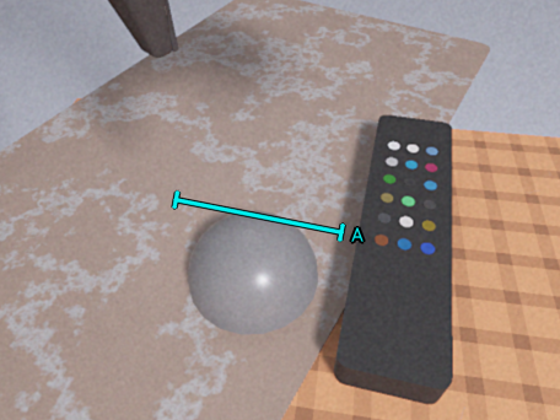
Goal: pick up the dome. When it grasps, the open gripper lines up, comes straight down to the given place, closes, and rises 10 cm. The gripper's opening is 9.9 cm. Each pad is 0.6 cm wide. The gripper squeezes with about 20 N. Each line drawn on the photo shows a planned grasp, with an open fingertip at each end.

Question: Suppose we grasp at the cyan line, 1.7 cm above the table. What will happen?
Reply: A finger catches its edge, and pushes it aside.
